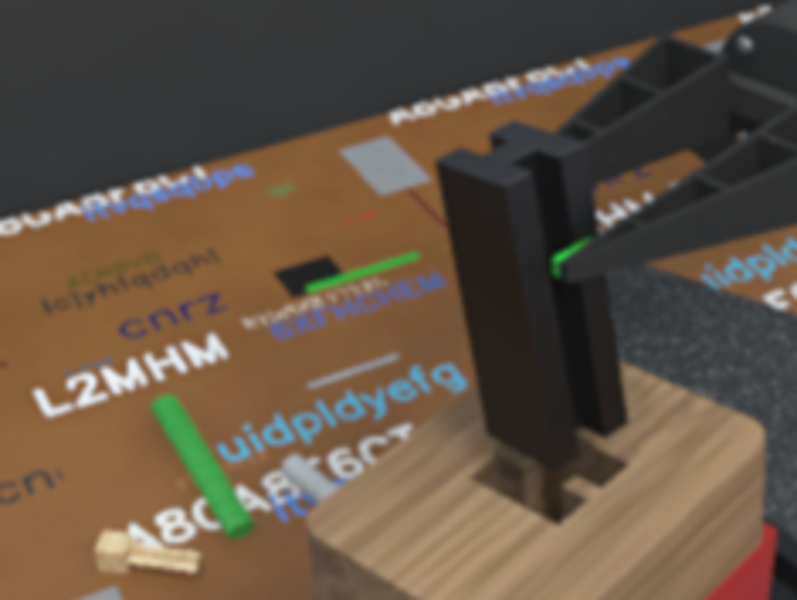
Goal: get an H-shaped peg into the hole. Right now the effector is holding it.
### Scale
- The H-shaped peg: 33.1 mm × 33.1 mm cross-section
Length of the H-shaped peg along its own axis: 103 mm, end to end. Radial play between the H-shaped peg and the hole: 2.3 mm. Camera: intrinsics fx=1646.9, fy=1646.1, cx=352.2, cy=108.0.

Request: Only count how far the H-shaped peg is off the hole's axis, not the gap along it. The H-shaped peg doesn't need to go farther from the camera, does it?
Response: No, it doesn't.
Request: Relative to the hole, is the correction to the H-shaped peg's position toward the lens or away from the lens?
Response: Toward the lens
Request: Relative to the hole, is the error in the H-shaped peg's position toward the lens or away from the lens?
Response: Away from the lens
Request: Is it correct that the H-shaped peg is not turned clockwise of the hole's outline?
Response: No
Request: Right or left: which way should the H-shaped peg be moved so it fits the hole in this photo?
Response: left
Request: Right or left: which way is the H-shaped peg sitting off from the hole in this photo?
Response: right
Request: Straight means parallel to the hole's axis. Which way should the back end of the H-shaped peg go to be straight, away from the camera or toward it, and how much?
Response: Toward the camera, 4 degrees.
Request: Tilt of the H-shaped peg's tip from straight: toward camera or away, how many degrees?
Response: Toward, 4°
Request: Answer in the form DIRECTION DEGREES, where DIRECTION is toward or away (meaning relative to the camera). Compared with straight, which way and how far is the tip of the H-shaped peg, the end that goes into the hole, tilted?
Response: toward 4
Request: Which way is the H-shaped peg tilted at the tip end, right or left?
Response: Right
